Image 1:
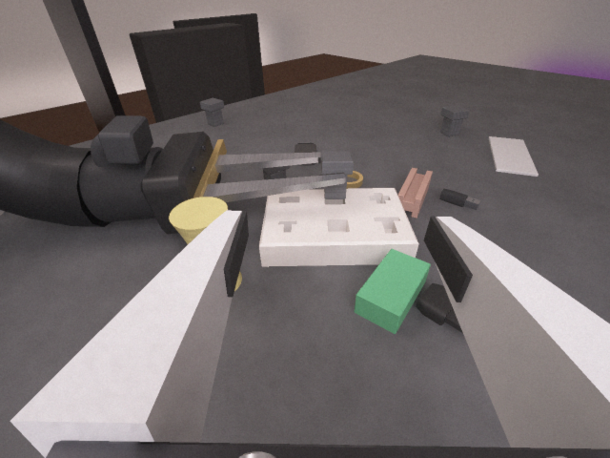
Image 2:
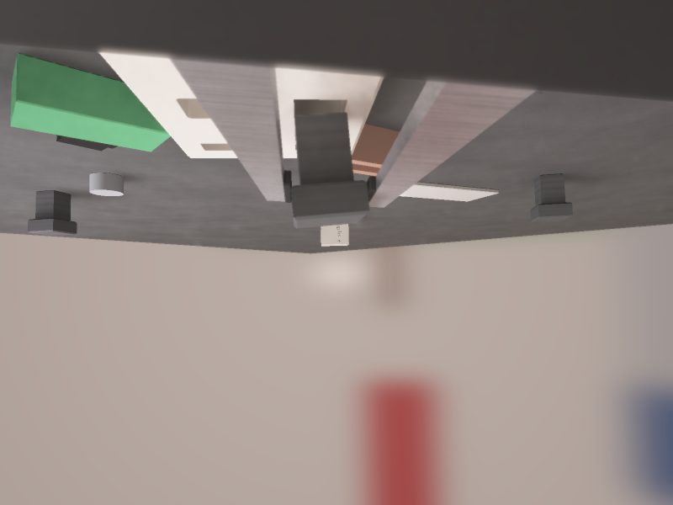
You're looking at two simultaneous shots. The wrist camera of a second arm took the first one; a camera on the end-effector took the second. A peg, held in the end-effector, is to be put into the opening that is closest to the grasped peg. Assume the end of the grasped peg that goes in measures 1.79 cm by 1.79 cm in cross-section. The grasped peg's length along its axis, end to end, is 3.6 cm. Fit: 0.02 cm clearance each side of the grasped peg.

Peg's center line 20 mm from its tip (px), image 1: (335, 173)

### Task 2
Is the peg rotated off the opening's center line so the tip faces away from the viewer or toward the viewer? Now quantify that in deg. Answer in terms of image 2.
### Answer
Toward, 1°
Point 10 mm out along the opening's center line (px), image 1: (334, 189)
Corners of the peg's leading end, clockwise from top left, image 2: (295, 115), (345, 111), (340, 129), (296, 132)
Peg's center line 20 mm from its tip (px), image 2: (324, 177)
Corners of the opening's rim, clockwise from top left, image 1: (323, 193), (343, 193), (345, 204), (324, 204)
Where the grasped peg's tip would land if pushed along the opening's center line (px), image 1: (334, 198)
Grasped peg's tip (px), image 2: (319, 122)
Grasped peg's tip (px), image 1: (334, 194)

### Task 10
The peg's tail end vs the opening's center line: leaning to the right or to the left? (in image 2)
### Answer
Right

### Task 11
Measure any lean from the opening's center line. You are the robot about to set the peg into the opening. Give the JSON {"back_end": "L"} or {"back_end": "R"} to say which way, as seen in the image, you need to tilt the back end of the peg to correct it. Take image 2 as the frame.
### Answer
{"back_end": "L"}
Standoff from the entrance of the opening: 4.4 mm
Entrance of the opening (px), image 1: (334, 198)
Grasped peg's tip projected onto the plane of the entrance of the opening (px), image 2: (319, 110)

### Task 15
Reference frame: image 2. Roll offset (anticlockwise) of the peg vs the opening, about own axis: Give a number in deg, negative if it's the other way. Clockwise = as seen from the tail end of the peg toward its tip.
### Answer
0
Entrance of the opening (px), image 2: (319, 110)
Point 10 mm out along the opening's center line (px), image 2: (320, 138)

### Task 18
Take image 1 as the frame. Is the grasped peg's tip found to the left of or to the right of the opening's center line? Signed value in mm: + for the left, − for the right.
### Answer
0.1
